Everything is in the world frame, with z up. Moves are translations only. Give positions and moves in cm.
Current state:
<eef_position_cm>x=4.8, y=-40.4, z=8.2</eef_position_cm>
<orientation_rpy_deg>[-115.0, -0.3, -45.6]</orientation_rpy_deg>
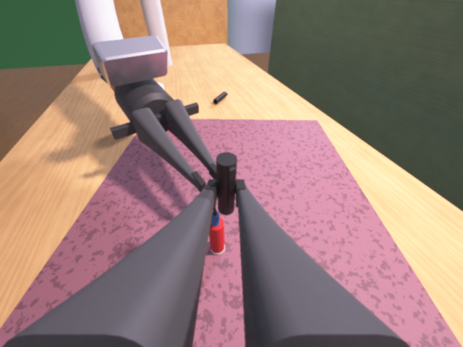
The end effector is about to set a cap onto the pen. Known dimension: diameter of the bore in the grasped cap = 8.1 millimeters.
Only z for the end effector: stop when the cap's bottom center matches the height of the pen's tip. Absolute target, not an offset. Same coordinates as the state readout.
x=4.8, y=-40.4, z=8.1

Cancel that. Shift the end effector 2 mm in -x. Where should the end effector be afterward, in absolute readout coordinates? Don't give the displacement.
x=4.6, y=-40.4, z=8.2

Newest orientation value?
[-115.0, -0.3, -45.6]
